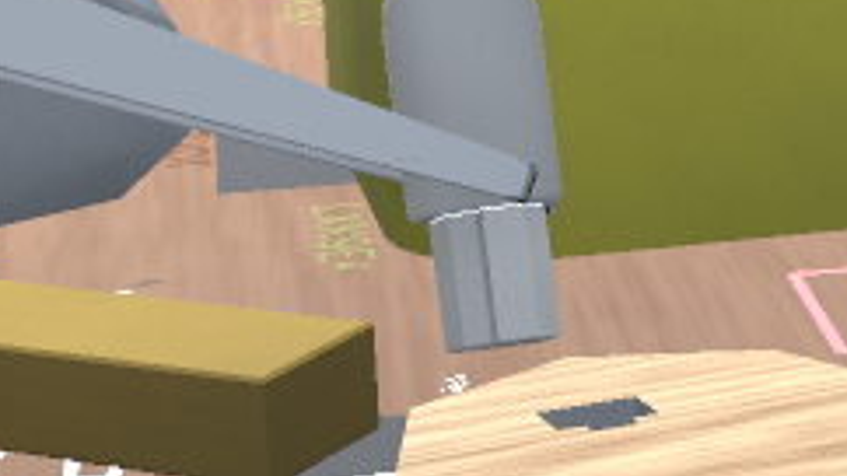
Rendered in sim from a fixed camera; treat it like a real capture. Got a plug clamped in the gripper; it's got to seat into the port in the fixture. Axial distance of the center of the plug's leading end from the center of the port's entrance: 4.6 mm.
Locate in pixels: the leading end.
[503, 345]
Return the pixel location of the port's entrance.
[596, 413]
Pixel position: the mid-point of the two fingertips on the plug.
[542, 192]
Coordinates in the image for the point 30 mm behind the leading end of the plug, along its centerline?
[468, 78]
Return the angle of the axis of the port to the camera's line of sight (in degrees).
72 degrees
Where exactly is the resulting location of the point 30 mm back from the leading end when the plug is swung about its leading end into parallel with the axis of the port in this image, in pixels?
[492, 80]
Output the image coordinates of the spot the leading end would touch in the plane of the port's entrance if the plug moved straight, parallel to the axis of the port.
[505, 384]
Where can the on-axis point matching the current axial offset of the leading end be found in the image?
[595, 373]
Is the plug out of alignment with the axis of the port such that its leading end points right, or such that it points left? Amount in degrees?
Right, 5 degrees
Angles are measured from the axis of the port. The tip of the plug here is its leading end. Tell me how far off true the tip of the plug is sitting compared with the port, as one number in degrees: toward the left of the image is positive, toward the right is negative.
-5°
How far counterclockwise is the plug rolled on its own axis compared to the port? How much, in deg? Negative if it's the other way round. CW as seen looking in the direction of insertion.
2
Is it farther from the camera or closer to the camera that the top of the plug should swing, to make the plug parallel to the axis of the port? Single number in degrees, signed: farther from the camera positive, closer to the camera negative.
-20
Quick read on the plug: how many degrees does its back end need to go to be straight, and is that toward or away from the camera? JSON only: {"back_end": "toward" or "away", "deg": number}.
{"back_end": "toward", "deg": 20}
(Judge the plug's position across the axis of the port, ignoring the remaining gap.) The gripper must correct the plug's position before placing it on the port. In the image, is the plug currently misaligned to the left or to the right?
To the left
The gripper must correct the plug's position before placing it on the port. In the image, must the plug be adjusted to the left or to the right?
To the right
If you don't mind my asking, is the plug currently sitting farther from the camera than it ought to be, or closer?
farther
